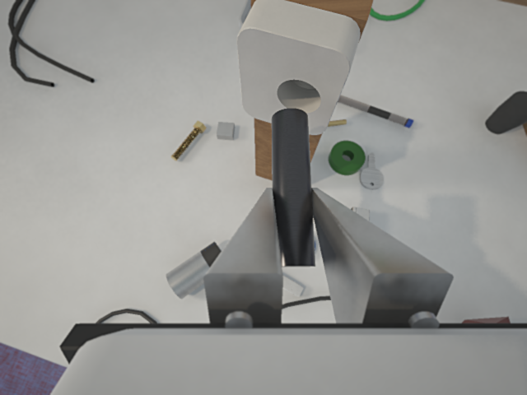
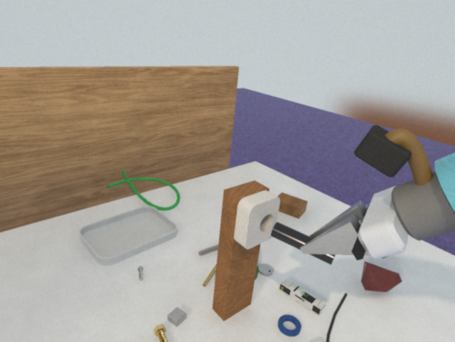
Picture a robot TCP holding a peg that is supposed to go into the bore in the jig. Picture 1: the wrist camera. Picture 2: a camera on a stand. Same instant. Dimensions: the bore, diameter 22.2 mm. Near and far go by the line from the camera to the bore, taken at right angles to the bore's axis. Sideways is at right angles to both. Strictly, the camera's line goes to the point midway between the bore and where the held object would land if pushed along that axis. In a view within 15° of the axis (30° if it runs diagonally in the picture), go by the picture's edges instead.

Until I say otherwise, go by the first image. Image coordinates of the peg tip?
[289, 118]

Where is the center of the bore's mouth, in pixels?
[298, 97]

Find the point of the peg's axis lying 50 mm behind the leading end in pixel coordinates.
[292, 222]

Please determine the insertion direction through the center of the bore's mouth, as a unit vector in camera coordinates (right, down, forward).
[0.32, -0.89, 0.32]

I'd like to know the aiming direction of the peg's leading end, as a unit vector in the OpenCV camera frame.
[0.00, -0.96, 0.27]

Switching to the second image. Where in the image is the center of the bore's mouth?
[266, 222]

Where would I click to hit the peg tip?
[274, 229]

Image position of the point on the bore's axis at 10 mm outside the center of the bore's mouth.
[273, 227]

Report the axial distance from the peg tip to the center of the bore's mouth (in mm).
13 mm

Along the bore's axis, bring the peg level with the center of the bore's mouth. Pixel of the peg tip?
[266, 223]

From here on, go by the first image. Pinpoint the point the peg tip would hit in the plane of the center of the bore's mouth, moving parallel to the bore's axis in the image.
[297, 98]

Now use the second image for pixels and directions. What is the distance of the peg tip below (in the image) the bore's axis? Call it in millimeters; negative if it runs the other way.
1

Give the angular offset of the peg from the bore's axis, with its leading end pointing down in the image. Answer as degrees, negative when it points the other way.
9

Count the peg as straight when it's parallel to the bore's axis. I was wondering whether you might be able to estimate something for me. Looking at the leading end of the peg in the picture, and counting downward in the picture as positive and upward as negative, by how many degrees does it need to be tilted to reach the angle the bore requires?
-9°

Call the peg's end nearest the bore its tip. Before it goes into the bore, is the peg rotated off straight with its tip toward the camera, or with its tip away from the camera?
It's rotated with its tip toward the camera.

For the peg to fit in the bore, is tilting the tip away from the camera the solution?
Yes
